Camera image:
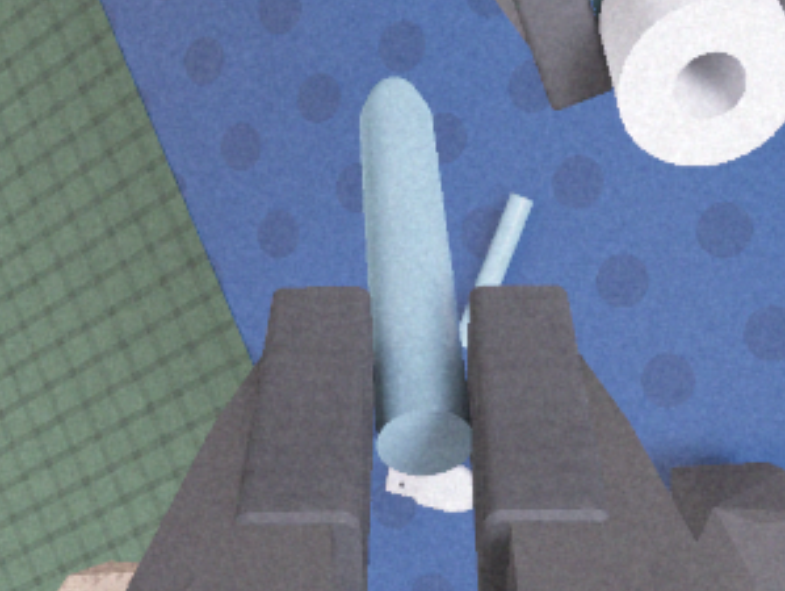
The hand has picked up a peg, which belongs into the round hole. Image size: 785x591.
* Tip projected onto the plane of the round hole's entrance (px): [393, 97]
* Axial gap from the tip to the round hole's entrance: 0 mm
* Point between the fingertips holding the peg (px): [420, 345]
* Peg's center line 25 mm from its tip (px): [406, 237]

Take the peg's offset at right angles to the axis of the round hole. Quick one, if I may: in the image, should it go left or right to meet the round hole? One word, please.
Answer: right

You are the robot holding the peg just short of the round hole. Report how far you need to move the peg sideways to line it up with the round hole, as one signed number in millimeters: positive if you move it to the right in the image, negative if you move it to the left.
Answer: +34 mm
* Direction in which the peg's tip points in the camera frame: [-0.07, -0.71, 0.70]
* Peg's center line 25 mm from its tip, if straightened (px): [390, 229]
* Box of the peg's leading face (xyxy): [369, 77, 417, 120]

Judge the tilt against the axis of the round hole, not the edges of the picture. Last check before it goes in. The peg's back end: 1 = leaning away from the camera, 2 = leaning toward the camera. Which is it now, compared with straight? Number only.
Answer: 1

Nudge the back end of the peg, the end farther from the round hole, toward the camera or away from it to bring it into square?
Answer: Toward the camera
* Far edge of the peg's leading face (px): [399, 119]
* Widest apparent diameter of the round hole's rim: 78 px
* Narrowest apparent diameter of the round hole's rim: 64 px
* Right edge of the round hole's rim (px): [747, 78]
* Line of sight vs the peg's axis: 31°
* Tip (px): [393, 99]
